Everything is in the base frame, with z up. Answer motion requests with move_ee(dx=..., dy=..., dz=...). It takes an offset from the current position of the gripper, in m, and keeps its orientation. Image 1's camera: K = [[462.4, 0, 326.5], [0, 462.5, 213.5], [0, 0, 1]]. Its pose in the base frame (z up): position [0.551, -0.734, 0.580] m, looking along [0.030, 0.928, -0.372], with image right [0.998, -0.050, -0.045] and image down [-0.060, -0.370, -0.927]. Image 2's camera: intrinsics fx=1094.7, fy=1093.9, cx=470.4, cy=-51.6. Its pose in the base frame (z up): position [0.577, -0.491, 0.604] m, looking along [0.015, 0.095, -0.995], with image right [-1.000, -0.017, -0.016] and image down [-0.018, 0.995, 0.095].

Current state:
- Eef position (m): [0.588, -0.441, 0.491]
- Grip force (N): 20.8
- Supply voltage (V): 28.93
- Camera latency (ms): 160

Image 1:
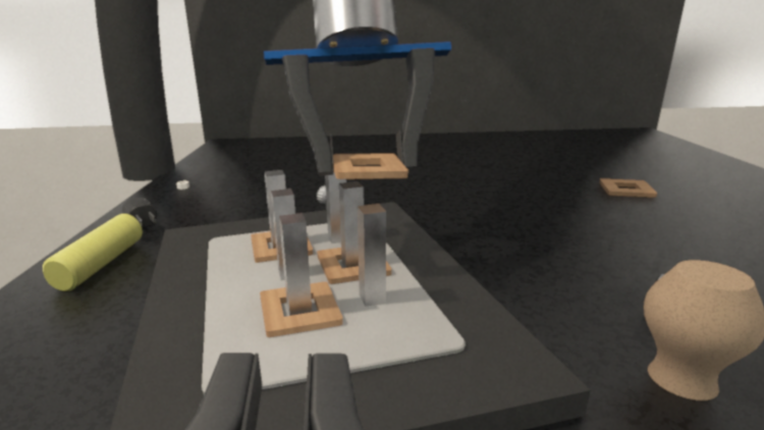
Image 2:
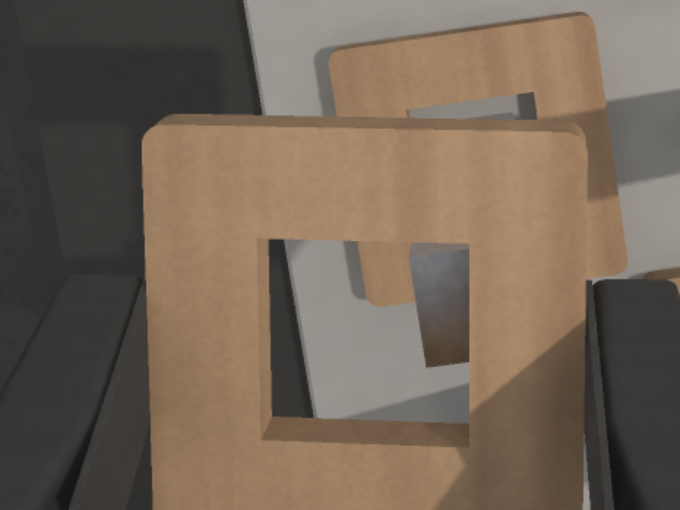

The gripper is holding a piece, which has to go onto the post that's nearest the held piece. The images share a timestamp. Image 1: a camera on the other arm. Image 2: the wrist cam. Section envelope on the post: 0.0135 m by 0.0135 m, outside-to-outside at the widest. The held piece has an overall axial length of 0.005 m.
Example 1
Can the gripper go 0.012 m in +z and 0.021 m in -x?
move_ee(dx=-0.021, dy=0.000, dz=0.012)
